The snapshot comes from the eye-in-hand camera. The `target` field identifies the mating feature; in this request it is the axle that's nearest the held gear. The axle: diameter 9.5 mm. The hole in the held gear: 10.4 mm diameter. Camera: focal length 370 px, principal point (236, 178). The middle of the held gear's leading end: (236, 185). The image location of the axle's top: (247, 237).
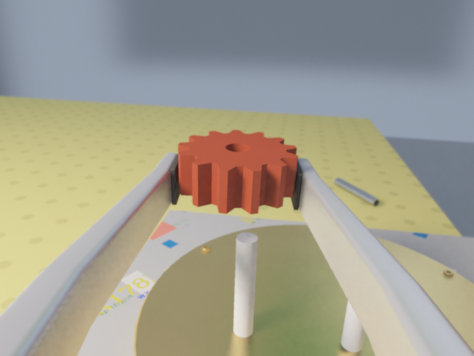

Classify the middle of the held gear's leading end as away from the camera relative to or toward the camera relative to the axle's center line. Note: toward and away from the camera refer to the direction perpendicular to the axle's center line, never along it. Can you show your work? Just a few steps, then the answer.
Leading end at (236, 185), axle at (247, 237)
Gap along the axis ≈ 23.2 mm
Pushed straight on, it lands at (235, 233)
Its miss has a component of 3.5 px away from the camera
Scale that way ≈ 1.13 px/mm
Offset = 3.5 / 1.13 = 3.1 mm
Final answer: away
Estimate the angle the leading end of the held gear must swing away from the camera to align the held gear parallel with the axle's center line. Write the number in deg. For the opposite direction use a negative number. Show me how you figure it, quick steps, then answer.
If it were straight, the held gear would be seen about 68° from end-on
It's seen about 64° from end-on
Its rear end leans 68 - 64 = 4° toward the camera, so its leading end points away from the camera
Final answer: -4
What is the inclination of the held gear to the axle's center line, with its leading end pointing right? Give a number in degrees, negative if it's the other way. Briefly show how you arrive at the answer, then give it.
Leading end at (236, 185)
10 mm back along its center line: (237, 164)
If it were straight, that would be at (237, 163)
The difference has a component of 0.3 px right
At about 2.4 px/mm, that's 0.3 / 2.4 = 0.1 mm
Its rear end leans asin(0.1 / 10) = 1° that way, so its leading end points left
Final answer: -1
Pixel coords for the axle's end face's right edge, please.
(257, 238)
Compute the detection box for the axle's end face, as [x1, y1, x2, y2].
[236, 232, 257, 243]
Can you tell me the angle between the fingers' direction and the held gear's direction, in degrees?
90°
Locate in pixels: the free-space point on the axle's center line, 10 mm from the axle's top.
(248, 217)
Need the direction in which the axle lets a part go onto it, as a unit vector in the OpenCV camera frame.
[-0.03, 0.93, 0.36]
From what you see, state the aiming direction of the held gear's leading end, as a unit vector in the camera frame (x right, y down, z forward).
[-0.04, 0.91, 0.41]
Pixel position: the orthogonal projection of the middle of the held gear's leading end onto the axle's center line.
(249, 189)
